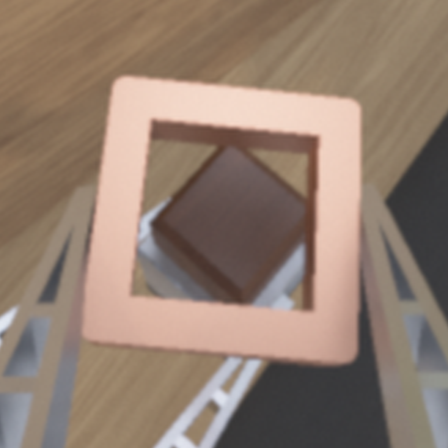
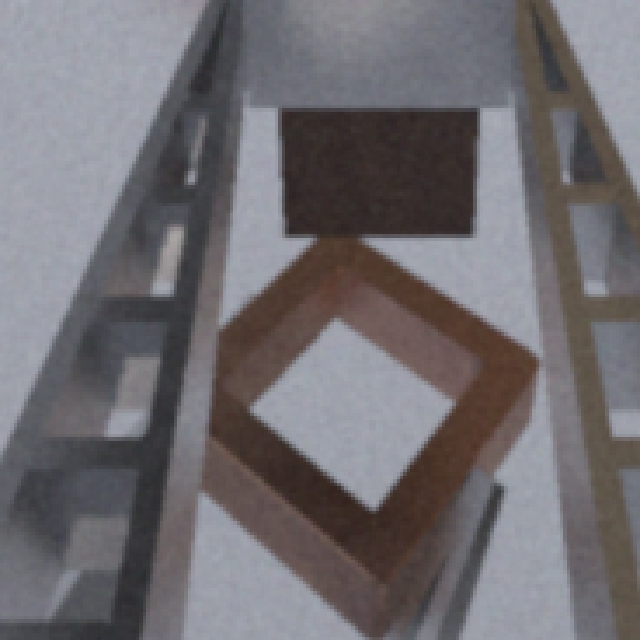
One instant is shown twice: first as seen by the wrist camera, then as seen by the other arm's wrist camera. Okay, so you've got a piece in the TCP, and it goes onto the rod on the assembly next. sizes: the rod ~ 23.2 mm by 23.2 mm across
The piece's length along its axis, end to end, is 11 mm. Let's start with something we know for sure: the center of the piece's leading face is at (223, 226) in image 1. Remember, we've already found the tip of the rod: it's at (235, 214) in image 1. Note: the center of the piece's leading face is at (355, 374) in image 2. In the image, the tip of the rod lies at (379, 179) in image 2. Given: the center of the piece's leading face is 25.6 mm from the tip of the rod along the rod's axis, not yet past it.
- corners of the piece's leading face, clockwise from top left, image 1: (117, 99), (345, 122), (340, 367), (83, 345)
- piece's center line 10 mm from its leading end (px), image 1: (228, 213)
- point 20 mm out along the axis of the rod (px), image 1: (239, 184)
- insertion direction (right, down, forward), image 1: [-0.02, 0.44, 0.90]
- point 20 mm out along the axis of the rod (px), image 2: (379, 292)
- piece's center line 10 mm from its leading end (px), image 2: (350, 425)
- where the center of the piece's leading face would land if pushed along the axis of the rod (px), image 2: (353, 227)
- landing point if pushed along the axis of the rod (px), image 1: (220, 258)
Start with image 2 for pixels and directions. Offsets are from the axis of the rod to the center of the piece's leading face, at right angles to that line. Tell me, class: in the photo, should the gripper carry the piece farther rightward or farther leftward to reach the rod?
It should carry it farther rightward.
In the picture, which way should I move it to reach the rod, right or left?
right
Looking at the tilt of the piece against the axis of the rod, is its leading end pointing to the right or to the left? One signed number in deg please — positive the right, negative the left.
4
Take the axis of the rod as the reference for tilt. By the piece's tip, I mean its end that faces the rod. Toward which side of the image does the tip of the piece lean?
Right
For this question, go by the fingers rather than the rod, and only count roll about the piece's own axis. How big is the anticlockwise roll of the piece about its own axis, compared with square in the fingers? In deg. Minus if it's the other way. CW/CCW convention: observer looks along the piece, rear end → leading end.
-5
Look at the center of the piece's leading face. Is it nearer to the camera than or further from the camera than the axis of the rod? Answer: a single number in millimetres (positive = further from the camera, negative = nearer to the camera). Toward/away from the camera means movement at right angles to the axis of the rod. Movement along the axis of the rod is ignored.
-8.0
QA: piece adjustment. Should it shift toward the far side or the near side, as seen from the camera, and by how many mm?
Far side, 8.0 mm
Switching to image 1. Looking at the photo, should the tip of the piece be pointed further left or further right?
It should be pointed further right.
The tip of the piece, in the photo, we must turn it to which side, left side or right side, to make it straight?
right
